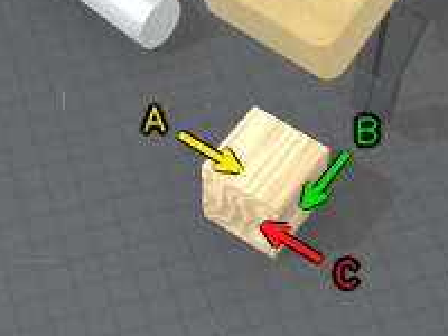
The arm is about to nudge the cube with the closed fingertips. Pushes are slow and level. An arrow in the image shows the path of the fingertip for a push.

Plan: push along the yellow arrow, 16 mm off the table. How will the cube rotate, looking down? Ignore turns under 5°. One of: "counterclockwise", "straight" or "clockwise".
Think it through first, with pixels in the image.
The push goes from [181, 135] to [236, 168].
In the image, it goes mostly right.
The center of mass is at [264, 183].
The push's line passes through the center of mass.
Pushing right, through the center of mass, slides it with almost no turn.
Answer: straight
